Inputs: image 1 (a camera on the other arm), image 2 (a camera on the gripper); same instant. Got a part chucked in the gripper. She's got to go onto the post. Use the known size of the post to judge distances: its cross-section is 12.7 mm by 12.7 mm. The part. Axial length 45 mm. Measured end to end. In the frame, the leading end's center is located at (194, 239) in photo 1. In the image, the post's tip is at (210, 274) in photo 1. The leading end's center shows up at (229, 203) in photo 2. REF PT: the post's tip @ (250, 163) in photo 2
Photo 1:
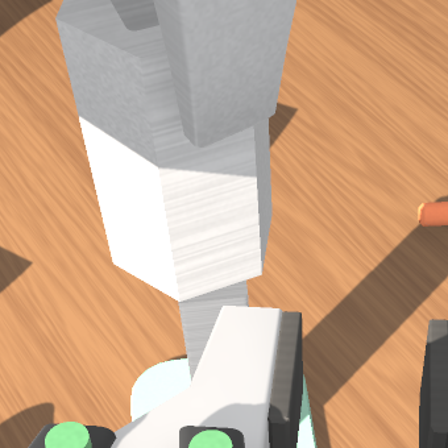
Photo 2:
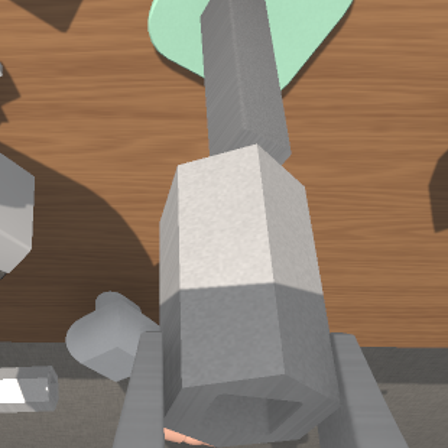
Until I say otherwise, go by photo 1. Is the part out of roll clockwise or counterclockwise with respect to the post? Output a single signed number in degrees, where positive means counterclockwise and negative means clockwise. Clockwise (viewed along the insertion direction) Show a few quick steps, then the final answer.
Across its leading end, its midline runs from (118, 263) to (267, 216)
Matched to the post, that would run from (114, 247) to (273, 231)
So it's rolled about 17° counterclockwise
Answer: 17
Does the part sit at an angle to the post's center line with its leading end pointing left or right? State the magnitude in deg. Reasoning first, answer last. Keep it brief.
Leading end at (194, 239)
20 mm back along its center line: (182, 144)
If it were straight, that would be at (182, 143)
The difference has a component of 0.1 px left
At about 6.79 px/mm, that's 0.1 / 6.79 = 0.0 mm
Its rear end leans asin(0.0 / 20) = 0° that way
Answer: 0°
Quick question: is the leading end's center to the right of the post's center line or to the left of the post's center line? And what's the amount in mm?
2.0 mm left
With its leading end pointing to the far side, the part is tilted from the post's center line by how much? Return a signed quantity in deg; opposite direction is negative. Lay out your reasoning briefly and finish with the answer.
If it were straight, the part would be seen about 45° from end-on
It's seen about 45° from end-on
Its rear end leans 45 - 45 = 0°
Answer: 0
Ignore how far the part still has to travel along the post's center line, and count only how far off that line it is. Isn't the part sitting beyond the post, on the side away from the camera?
No
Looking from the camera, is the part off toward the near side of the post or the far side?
Near side
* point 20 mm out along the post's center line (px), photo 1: (201, 193)
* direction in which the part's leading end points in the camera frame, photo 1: [-0.02, 0.61, 0.79]
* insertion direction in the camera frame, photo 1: [-0.02, 0.61, 0.79]
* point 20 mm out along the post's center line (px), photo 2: (258, 233)
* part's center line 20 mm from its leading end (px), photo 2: (235, 287)
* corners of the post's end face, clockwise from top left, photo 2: (244, 128), (293, 152), (255, 193), (209, 173)
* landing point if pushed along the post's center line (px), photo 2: (223, 141)
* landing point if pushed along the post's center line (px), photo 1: (204, 309)
